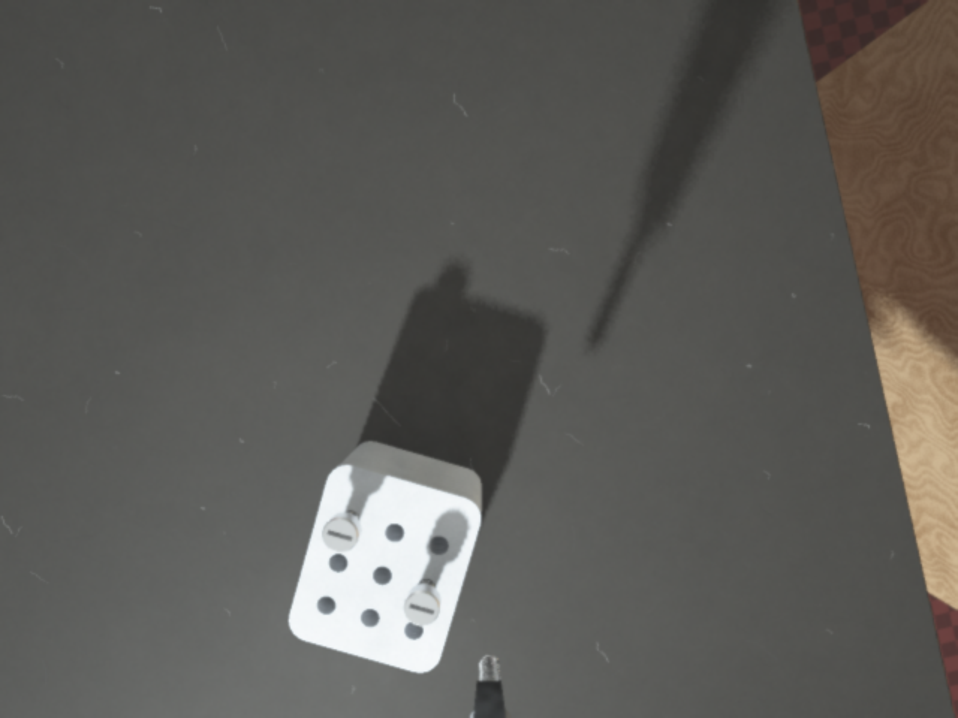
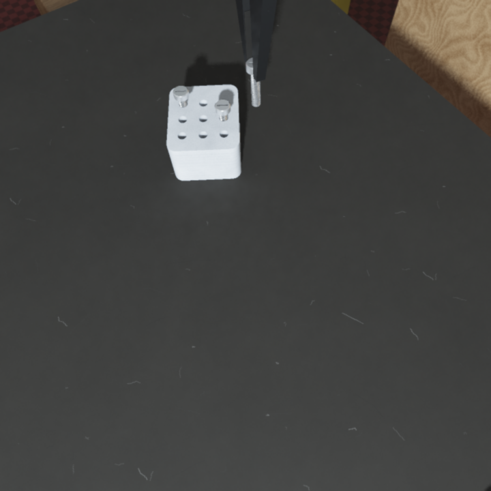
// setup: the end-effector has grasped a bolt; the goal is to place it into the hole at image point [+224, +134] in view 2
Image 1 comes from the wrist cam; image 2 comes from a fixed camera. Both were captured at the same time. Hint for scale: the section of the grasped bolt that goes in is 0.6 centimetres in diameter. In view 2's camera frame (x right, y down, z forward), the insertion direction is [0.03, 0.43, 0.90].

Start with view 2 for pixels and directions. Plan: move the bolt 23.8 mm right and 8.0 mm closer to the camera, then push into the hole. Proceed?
No. That move goes the wrong way. Tilt the bolt's rear end 4 degrees closer to the camera, pivoting on its tip. Move the bolt 23.8 mm left and 8.0 mm closer to the camera. Then push it straight in.
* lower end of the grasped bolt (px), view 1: (489, 664)
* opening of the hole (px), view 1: (413, 630)
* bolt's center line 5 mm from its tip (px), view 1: (489, 673)
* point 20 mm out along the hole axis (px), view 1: (405, 668)
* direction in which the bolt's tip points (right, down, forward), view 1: [0.01, 0.01, 1.00]
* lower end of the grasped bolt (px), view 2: (256, 103)
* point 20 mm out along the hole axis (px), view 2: (221, 114)
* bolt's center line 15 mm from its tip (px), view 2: (255, 85)
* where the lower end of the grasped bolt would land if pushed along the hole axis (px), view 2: (256, 123)
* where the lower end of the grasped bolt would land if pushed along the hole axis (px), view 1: (489, 627)
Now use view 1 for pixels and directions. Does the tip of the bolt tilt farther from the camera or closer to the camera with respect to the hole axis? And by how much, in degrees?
farther, 4 degrees
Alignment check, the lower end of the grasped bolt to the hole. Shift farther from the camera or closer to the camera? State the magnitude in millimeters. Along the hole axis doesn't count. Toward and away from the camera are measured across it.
farther, 4.0 mm
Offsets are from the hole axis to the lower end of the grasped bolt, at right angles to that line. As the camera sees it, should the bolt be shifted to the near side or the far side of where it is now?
the far side
